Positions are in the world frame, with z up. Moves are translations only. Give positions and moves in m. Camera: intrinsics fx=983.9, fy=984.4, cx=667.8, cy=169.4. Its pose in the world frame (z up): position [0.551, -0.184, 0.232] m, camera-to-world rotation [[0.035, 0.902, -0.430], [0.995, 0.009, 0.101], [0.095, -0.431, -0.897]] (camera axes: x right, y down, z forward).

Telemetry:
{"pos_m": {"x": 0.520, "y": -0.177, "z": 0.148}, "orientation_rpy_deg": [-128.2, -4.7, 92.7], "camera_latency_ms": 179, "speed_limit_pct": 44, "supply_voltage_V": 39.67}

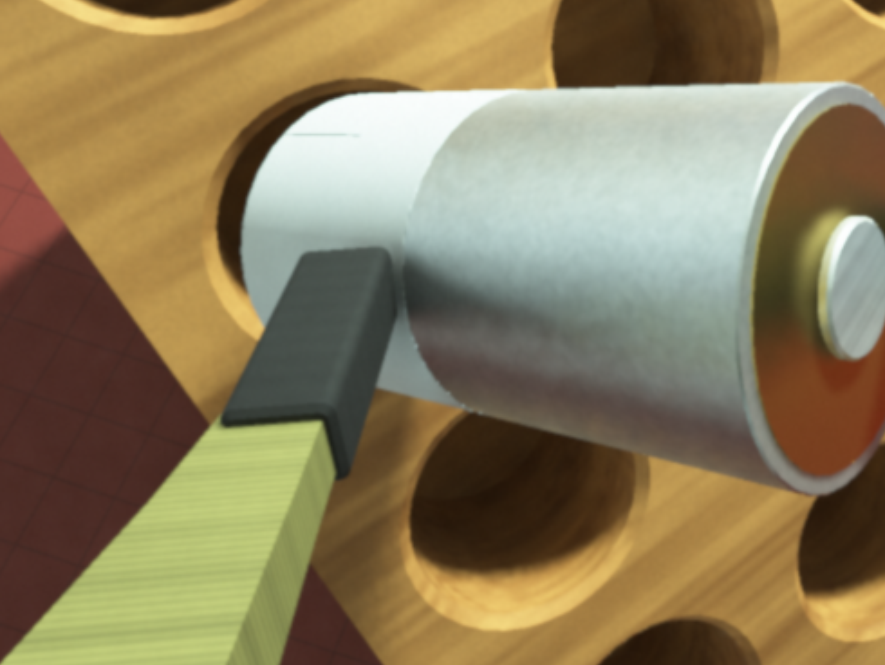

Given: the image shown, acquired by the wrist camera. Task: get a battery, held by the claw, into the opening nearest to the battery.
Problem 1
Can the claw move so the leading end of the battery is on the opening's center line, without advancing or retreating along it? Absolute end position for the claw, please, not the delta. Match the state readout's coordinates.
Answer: {"x": 0.521, "y": -0.176, "z": 0.147}

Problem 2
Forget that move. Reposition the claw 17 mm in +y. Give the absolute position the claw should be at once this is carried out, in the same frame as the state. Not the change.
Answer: {"x": 0.520, "y": -0.160, "z": 0.148}
